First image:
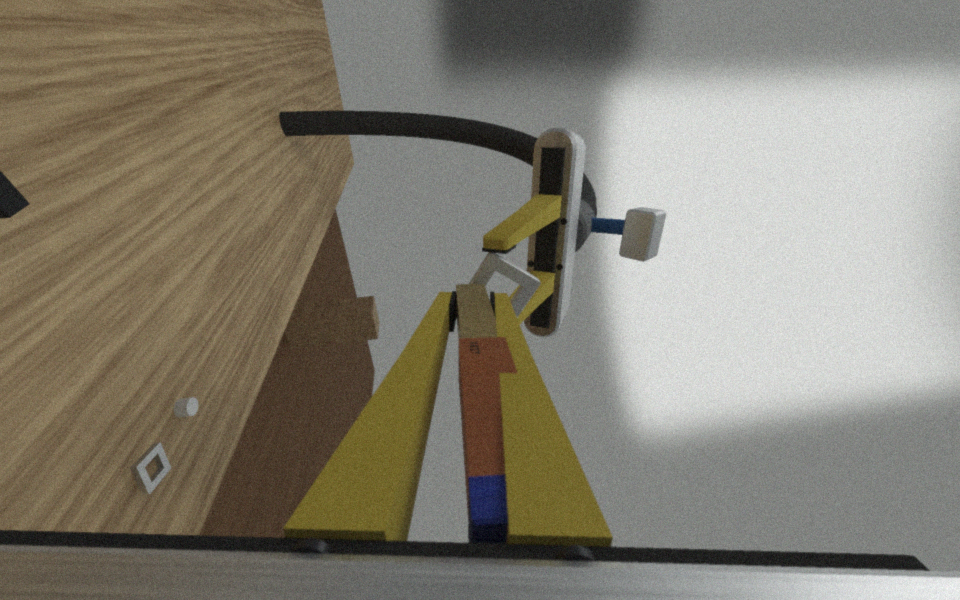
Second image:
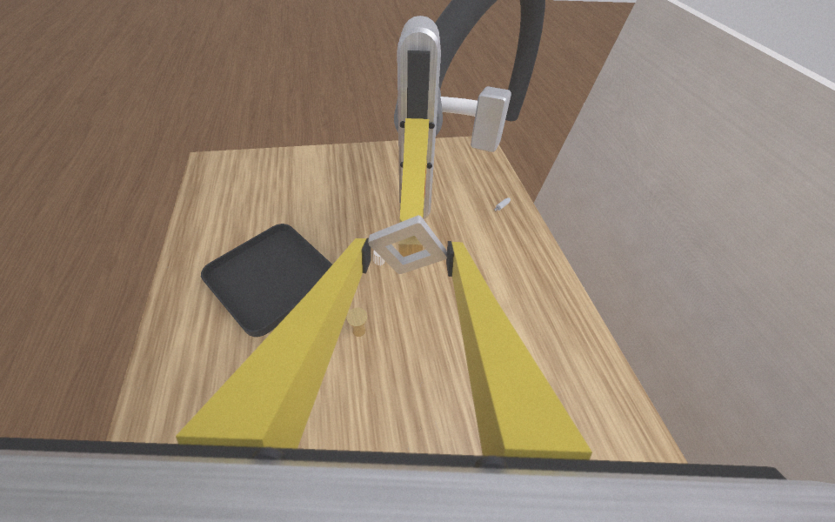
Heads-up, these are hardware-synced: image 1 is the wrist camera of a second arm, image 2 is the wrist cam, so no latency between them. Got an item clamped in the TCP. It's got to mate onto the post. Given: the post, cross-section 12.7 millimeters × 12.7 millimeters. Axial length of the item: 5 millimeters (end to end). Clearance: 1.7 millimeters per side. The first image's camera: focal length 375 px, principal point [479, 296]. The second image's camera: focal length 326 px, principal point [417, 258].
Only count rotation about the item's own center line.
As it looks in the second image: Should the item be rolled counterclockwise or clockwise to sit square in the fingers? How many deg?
clockwise, 31.0°
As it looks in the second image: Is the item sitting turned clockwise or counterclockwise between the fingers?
counterclockwise
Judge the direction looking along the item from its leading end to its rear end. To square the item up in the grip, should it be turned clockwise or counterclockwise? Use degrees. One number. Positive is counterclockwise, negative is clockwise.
31.0
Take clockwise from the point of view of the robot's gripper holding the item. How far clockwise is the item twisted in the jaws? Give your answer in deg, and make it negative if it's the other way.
-31.0
